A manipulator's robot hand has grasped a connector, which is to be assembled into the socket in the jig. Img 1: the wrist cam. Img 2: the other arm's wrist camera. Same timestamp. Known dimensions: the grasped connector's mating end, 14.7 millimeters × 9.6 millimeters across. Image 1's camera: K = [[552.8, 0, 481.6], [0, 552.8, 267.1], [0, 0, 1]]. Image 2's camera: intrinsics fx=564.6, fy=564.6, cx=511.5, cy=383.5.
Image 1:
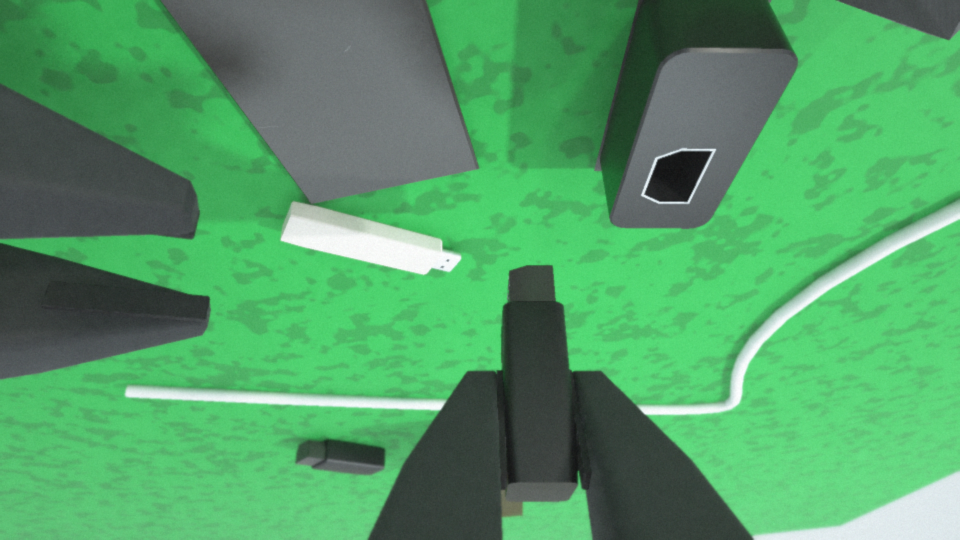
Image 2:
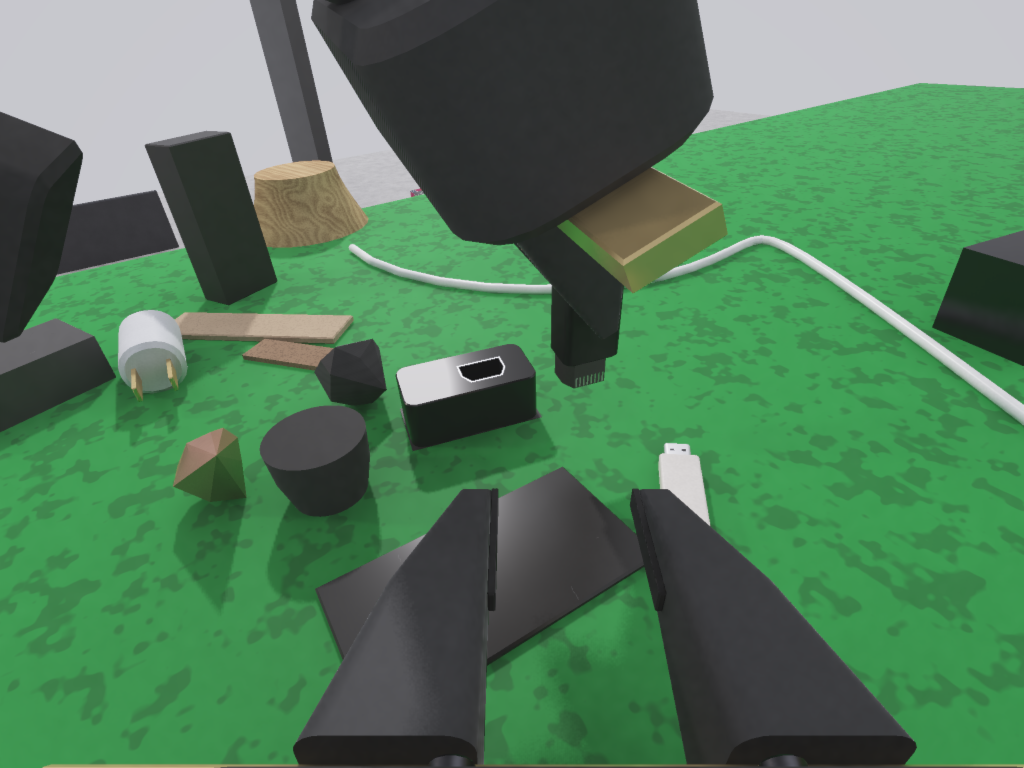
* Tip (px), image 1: (528, 281)
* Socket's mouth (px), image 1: (674, 177)
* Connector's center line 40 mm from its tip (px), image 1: (538, 458)
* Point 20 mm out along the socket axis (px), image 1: (695, 257)
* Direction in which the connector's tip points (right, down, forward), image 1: [0.00, -0.84, 0.55]
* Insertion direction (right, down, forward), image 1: [0.00, -0.83, 0.56]
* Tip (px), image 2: (582, 376)
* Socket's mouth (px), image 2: (482, 369)
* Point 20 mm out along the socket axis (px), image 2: (478, 321)
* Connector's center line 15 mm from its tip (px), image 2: (584, 336)
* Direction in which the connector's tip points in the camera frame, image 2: [0.03, 0.79, 0.61]
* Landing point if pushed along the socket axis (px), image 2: (581, 400)
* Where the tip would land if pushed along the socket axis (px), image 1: (526, 248)
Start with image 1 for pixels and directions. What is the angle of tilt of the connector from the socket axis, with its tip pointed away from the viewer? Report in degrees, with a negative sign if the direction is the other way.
0
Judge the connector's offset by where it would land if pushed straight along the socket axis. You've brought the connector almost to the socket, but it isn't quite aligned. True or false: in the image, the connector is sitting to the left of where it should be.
True
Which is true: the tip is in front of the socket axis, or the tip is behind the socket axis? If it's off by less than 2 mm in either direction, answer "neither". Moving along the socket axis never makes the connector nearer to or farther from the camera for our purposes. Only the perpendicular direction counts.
Behind
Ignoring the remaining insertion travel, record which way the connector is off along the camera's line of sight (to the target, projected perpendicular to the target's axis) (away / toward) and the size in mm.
Away, 16.6 mm
